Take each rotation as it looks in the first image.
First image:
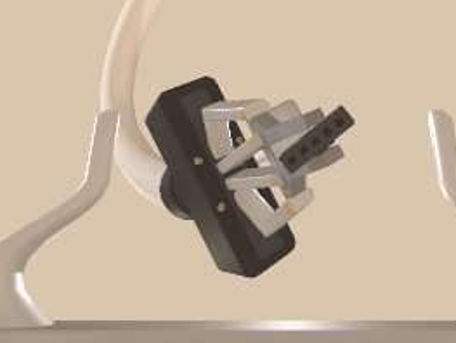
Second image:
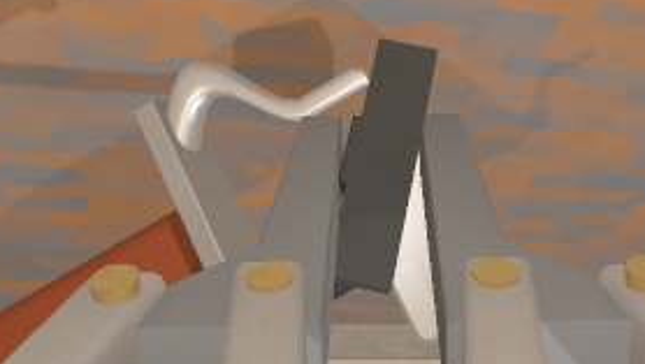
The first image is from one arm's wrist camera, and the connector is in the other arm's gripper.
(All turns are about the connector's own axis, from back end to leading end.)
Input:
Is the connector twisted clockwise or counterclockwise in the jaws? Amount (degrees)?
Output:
13° counterclockwise
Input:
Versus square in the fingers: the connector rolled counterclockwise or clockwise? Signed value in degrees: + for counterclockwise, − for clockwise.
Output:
13
